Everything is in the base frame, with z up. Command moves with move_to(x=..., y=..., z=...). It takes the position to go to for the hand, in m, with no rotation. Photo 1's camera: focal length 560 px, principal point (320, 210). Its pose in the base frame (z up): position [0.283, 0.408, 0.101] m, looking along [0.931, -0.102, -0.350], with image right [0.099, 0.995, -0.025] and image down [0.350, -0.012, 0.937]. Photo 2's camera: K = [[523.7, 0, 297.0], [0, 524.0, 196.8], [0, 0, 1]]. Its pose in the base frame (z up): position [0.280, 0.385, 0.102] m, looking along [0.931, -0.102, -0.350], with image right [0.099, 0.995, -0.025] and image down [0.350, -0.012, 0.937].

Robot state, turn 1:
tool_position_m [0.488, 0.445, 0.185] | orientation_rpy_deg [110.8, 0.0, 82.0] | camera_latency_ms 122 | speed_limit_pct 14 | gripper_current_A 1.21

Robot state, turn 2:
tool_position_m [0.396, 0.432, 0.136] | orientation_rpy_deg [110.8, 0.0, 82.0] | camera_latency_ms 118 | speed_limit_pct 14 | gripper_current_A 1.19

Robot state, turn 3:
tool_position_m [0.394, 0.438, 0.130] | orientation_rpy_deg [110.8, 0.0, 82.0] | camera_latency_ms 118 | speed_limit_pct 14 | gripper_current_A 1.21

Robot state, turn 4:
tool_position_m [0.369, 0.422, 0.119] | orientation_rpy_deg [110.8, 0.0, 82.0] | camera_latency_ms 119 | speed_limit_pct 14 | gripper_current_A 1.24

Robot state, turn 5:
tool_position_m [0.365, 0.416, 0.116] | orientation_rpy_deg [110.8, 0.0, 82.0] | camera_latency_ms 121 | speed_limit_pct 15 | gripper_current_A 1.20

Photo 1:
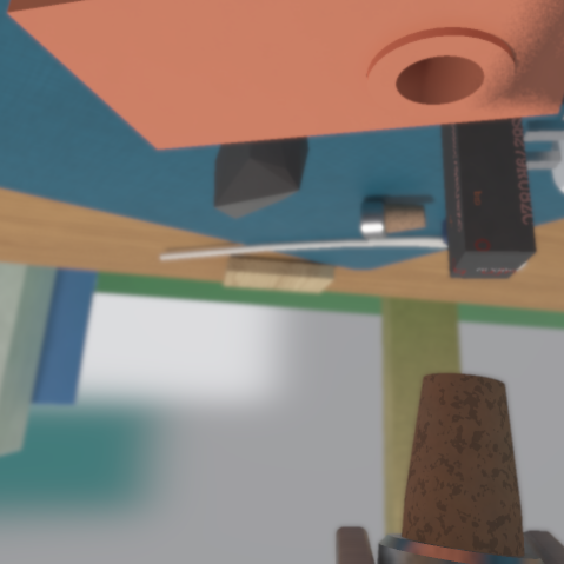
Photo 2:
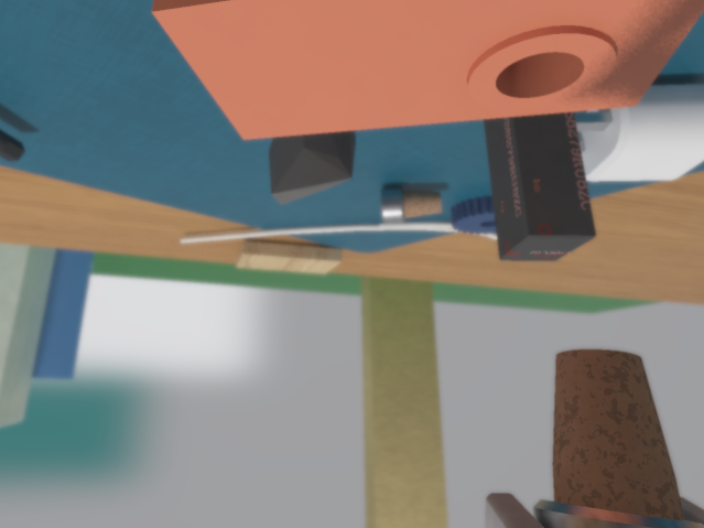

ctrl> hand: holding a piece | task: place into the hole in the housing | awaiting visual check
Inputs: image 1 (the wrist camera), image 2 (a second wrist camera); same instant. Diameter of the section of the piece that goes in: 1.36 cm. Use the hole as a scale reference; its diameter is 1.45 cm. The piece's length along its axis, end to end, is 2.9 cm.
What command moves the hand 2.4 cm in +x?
move_to(x=0.389, y=0.416, z=0.116)
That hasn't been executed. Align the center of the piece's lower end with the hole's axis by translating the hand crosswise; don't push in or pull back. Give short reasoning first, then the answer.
Now at [0.365, 0.416, 0.116]
Move by [0.004, 0.000, 0.000]
x: 0.365 + 0.004 = 0.369
y: 0.416 + 0.000 = 0.416
z: 0.116 + 0.000 = 0.116
Answer: move_to(x=0.369, y=0.416, z=0.116)
